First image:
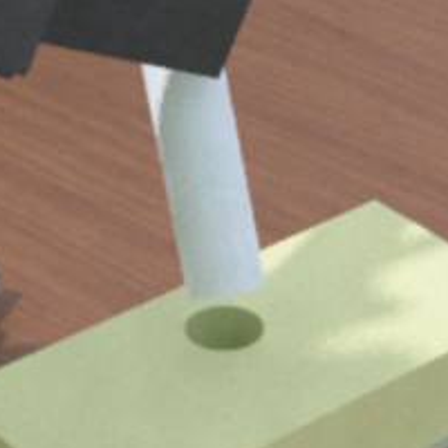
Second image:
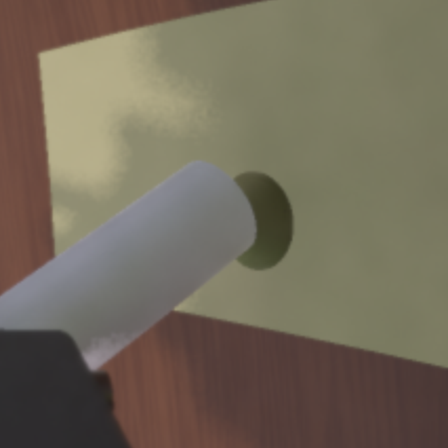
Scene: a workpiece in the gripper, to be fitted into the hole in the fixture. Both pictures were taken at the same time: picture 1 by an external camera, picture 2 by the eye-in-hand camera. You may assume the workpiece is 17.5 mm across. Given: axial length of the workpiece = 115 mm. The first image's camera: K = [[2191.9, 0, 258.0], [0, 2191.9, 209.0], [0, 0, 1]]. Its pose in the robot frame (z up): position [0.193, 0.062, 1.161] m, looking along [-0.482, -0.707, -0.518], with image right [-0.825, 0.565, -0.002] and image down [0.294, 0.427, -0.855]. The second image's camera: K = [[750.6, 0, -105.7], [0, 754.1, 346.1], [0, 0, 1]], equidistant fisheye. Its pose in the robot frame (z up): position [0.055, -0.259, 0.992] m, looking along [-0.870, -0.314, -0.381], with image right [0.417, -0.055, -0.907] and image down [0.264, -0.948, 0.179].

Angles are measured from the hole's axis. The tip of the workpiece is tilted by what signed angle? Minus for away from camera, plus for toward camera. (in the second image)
+11°
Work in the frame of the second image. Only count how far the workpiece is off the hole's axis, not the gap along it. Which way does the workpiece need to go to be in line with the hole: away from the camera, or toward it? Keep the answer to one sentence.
It needs to go away from the camera.
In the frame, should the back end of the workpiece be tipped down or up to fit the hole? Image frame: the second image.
up
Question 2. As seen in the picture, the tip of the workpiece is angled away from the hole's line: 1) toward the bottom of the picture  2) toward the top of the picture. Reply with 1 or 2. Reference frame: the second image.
2
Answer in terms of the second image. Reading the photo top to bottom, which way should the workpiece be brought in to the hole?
Toward the bottom
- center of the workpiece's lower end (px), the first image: (226, 290)
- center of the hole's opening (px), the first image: (224, 327)
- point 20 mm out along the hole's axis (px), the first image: (223, 253)
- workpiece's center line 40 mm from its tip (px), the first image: (192, 112)
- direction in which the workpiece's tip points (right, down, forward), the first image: [0.19, 0.98, 0.10]
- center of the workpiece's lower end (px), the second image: (217, 206)
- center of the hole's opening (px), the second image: (254, 220)
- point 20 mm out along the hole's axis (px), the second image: (180, 230)
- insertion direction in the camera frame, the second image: [0.91, -0.18, 0.38]
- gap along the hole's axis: 12.7 mm
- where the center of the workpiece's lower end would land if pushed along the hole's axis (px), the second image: (262, 202)
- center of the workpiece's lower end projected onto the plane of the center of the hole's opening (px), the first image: (227, 337)
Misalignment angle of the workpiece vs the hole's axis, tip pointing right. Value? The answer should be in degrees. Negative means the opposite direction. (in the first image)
+10
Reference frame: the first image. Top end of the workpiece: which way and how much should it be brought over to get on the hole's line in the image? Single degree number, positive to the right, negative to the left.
10°
